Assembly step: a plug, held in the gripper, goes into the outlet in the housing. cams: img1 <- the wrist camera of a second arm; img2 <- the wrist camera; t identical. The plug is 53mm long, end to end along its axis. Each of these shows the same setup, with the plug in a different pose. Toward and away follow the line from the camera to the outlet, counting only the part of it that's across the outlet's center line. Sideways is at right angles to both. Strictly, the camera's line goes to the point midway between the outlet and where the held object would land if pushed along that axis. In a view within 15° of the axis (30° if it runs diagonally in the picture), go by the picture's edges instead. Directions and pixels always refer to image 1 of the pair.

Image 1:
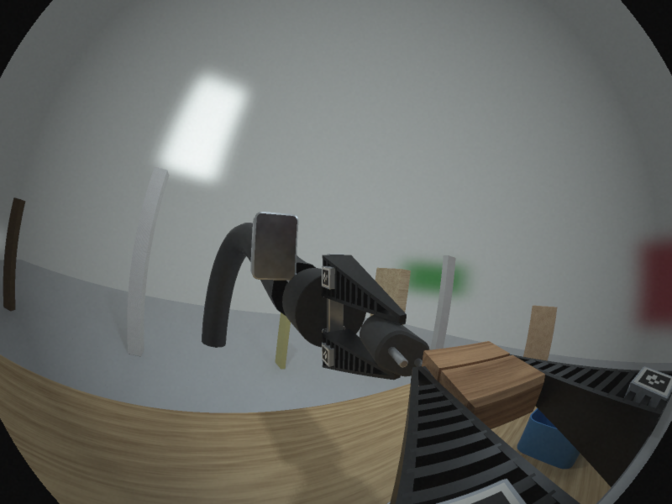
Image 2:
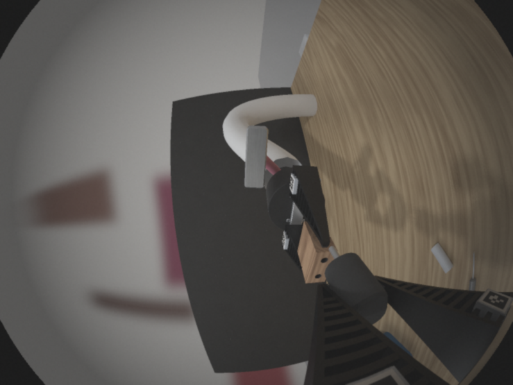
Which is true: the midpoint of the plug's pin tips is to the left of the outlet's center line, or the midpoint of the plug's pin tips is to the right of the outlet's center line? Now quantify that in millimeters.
15.6 mm left

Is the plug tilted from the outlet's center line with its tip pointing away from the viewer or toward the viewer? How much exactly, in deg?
5° away

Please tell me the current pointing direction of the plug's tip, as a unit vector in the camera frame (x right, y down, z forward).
[0.15, 0.00, -0.99]

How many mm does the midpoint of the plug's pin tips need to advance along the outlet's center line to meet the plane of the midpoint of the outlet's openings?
5.1 mm

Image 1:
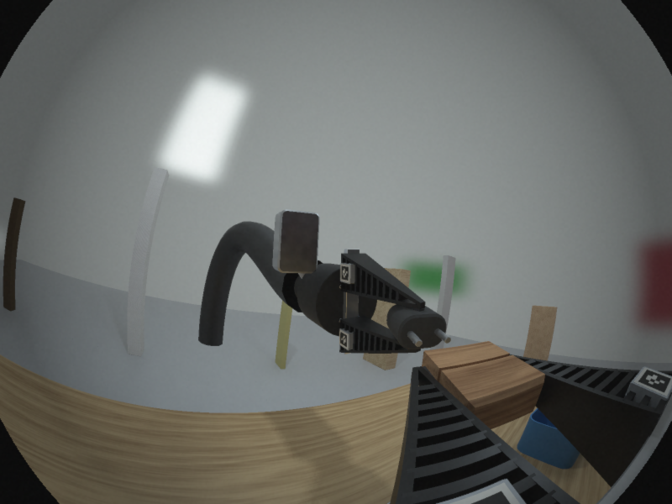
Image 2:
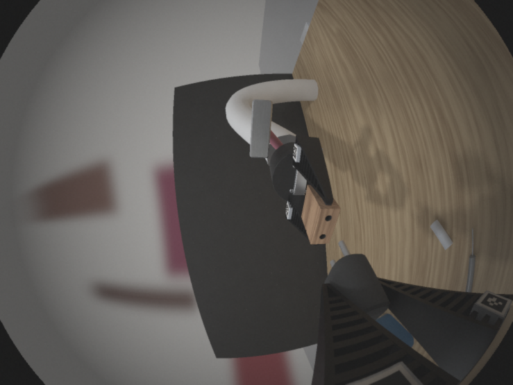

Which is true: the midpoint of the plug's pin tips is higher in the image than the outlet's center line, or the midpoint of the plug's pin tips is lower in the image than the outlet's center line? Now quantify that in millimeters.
0.0 mm

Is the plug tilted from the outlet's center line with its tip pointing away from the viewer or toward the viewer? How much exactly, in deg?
0°

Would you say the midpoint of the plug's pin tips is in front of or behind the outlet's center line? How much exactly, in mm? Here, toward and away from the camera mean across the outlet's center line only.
0.0 mm

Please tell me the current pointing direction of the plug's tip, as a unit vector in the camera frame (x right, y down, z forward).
[0.01, 0.00, -1.00]

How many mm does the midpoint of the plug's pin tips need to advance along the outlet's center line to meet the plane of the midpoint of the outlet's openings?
27.3 mm

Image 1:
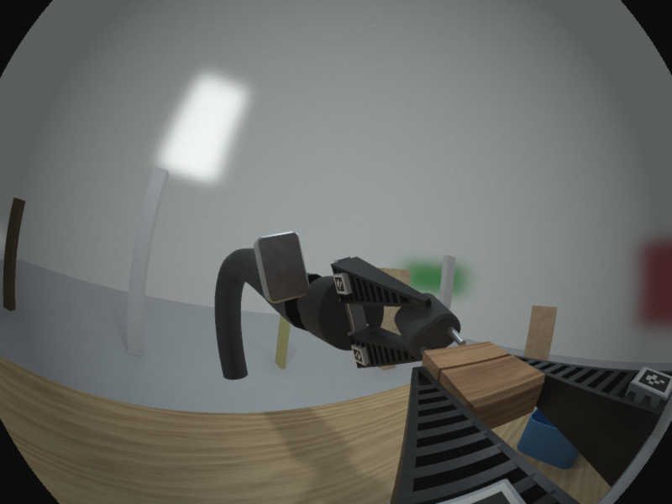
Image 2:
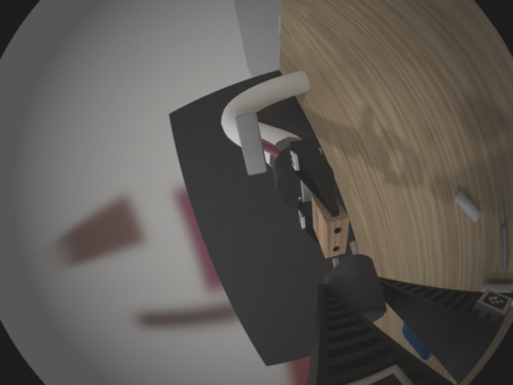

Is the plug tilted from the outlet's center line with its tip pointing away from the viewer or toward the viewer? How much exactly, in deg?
8° away

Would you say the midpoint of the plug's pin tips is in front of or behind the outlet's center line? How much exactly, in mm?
2.1 mm behind

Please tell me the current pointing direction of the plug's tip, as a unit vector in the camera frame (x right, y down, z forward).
[0.02, 0.18, -0.98]

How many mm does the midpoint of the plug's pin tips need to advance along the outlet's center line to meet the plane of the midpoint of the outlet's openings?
10.9 mm

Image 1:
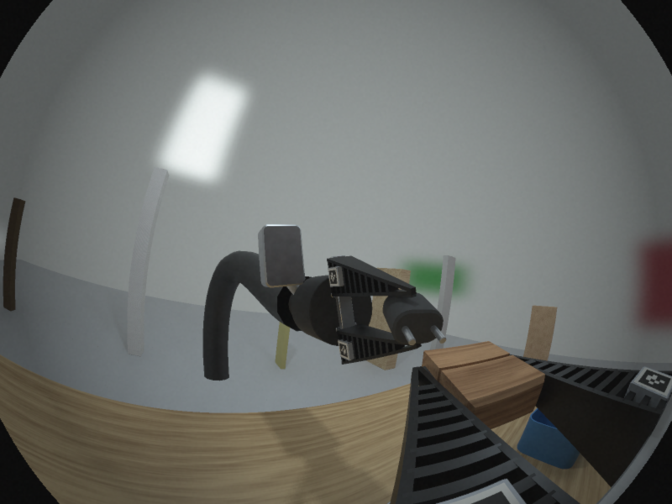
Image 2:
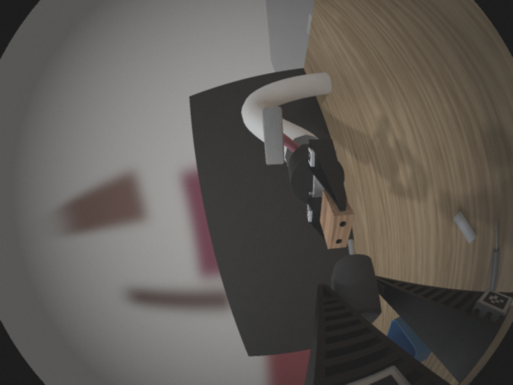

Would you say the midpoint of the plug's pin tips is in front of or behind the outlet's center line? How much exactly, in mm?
5.3 mm in front

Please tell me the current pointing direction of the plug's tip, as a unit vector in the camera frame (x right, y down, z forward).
[-0.01, 0.14, -0.99]

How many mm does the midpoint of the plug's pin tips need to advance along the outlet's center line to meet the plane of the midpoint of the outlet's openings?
24.0 mm

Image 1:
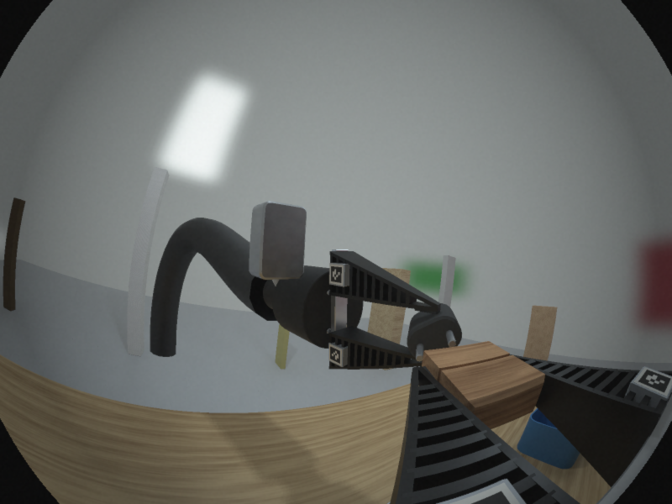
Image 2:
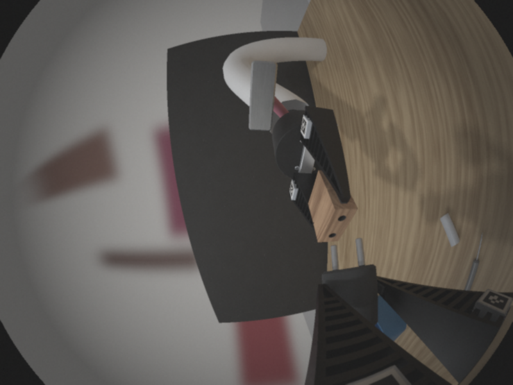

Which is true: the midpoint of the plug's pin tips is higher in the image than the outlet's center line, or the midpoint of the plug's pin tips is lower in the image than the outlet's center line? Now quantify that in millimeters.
3.0 mm lower

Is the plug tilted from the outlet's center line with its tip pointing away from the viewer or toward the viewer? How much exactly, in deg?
16° toward

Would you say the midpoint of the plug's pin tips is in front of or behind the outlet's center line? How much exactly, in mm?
2.9 mm in front

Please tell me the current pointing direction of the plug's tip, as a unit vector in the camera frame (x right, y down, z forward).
[-0.35, -0.01, -0.94]

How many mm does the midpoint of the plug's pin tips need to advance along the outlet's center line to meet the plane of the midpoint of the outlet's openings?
15.0 mm

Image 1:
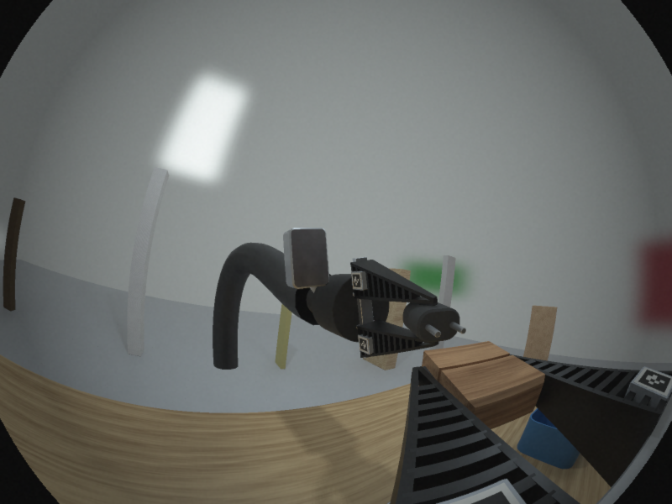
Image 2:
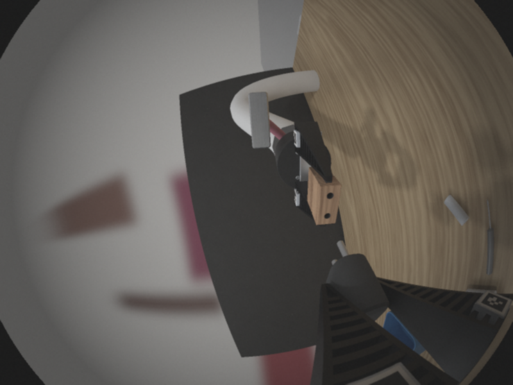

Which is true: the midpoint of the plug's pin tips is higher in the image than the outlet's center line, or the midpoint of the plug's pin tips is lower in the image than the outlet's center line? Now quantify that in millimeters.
10.8 mm higher

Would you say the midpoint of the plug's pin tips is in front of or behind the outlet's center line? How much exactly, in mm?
11.1 mm behind

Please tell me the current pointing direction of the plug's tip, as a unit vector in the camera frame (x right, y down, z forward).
[0.02, -0.05, -1.00]

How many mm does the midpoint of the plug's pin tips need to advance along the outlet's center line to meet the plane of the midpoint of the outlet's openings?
35.0 mm
